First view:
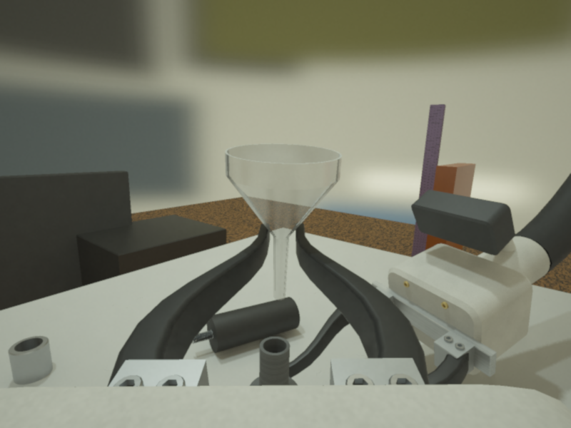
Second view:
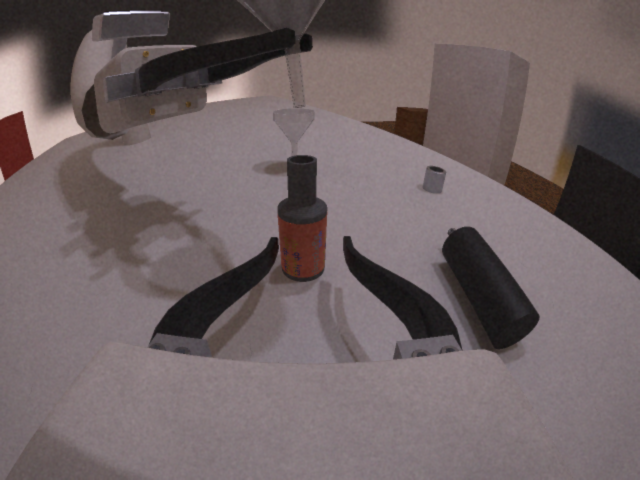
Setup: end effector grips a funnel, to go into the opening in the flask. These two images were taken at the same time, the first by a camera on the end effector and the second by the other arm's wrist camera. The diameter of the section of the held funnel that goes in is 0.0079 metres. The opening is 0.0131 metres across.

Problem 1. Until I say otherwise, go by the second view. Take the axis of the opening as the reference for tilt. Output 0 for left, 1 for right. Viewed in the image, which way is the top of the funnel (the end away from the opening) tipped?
0
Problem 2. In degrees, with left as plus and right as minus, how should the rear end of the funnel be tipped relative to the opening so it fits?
-7°
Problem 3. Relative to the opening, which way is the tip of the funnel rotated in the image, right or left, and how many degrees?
Right, 7 degrees
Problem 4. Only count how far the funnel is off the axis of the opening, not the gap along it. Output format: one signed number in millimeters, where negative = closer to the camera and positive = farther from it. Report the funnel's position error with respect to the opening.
-1.5
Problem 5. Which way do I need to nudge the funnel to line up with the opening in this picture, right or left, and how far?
Right, 1.0 mm
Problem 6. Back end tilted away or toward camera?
away
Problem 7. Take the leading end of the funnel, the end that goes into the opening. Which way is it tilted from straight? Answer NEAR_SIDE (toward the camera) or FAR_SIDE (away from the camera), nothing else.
NEAR_SIDE
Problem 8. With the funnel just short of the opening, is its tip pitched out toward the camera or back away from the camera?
Out toward the camera
